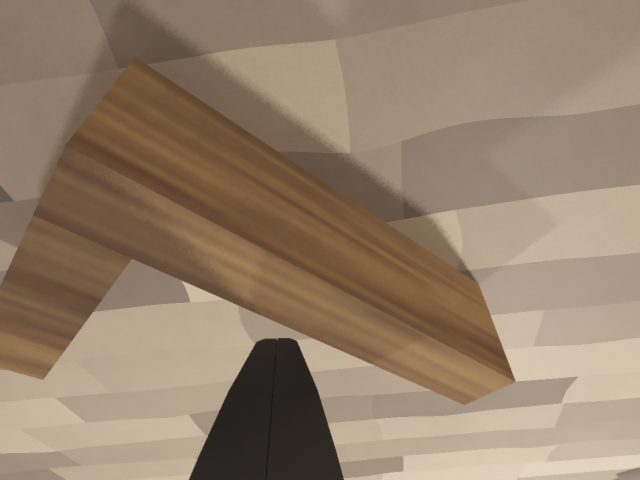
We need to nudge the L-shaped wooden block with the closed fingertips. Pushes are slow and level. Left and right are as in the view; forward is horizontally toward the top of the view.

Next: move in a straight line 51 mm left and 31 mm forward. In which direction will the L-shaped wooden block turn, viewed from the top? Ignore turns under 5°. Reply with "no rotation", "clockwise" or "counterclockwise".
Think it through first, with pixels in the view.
The push goes from [278, 344] to [16, 263].
In the view, it goes mostly left.
The center of mass is at [245, 259]. Projected to the push's height, it's at [242, 277].
The push's line passes below the center of mass.
Pushing left, below the center of mass, turns it clockwise.
Answer: clockwise

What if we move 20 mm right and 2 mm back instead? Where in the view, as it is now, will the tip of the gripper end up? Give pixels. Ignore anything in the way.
[356, 347]

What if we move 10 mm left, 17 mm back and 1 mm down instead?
[247, 374]

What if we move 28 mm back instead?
[284, 396]

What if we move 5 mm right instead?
[299, 344]

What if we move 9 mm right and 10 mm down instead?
[314, 312]

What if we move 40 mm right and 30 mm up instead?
[463, 468]
